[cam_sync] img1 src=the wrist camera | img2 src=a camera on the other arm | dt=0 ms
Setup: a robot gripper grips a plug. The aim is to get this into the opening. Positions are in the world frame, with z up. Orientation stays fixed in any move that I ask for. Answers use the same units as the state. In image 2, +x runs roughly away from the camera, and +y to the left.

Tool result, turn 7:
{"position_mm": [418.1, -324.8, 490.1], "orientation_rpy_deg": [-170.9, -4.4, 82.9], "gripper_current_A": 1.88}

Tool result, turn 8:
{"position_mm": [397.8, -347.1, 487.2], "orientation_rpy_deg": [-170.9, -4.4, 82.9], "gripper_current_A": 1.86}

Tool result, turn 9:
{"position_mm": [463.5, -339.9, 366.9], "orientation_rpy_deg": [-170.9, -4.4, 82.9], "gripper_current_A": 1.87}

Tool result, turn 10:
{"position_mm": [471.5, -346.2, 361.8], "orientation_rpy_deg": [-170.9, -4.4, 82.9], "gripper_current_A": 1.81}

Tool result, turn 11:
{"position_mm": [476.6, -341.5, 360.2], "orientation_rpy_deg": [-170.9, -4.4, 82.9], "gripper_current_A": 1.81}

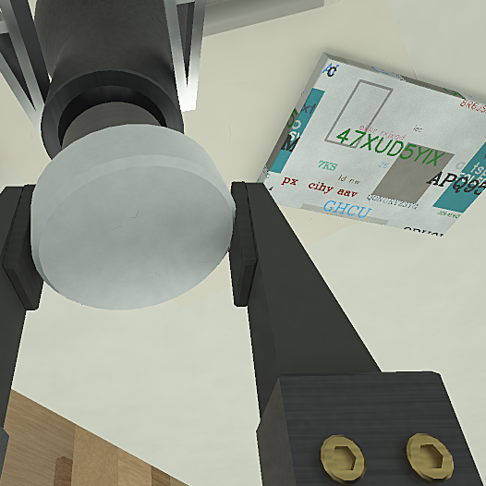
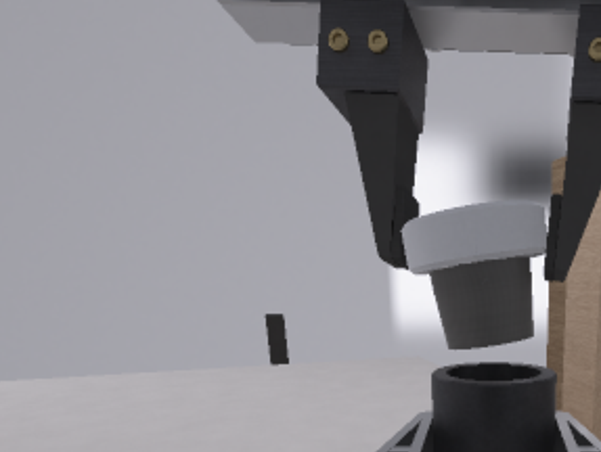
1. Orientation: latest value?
[-170.9, -4.4, 82.9]
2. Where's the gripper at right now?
[476.6, -341.5, 360.2]
